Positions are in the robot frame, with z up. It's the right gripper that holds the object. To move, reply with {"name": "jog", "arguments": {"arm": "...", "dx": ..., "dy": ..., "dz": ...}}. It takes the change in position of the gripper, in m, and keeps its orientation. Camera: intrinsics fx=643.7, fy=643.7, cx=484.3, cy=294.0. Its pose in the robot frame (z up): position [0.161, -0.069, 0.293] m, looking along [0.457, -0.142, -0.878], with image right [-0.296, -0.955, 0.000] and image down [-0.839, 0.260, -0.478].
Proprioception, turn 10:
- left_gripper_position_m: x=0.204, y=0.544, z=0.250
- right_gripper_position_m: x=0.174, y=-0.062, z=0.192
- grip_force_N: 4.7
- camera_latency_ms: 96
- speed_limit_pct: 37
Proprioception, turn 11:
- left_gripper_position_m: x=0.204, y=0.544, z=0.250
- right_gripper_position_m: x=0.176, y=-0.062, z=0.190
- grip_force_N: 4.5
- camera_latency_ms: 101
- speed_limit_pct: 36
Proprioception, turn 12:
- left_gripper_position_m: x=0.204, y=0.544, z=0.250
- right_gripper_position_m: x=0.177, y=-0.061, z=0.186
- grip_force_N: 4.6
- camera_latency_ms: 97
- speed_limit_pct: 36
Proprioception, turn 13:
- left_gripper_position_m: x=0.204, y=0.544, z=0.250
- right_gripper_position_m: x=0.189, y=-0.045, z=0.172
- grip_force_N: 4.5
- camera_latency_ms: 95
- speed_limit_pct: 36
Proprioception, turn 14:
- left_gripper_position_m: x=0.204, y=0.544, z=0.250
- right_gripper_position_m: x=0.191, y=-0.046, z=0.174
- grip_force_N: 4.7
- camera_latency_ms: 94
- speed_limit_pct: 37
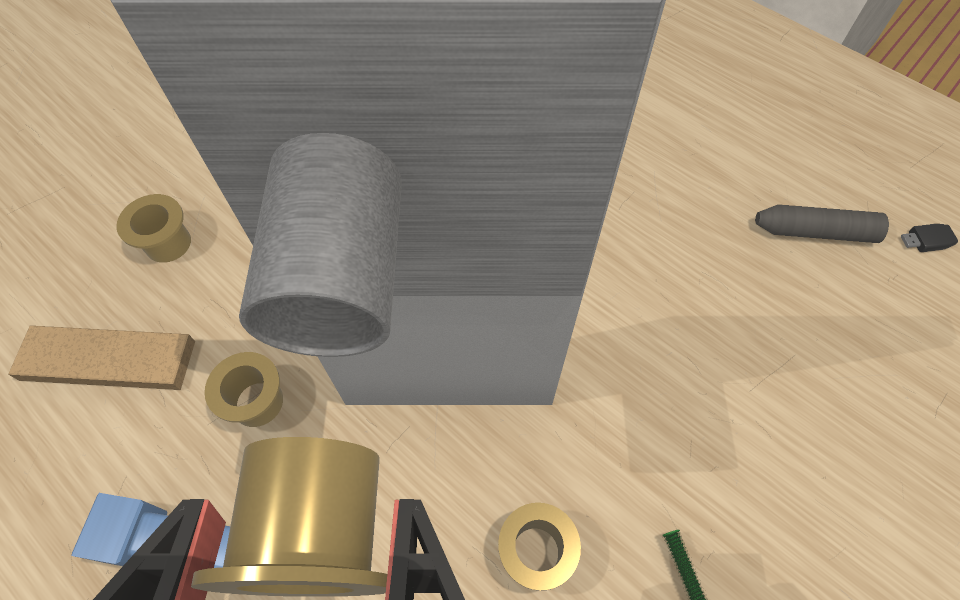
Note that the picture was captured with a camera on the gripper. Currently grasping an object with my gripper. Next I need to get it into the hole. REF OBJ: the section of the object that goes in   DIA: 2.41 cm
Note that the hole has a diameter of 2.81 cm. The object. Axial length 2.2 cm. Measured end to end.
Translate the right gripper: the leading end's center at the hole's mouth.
{"name": "jog", "arguments": {"arm": "right", "dx": 0.027, "dy": -0.005, "dz": -0.003}}

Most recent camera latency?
94 ms

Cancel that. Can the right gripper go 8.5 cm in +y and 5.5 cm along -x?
{"name": "jog", "arguments": {"arm": "right", "dx": -0.055, "dy": 0.085, "dz": 0.000}}
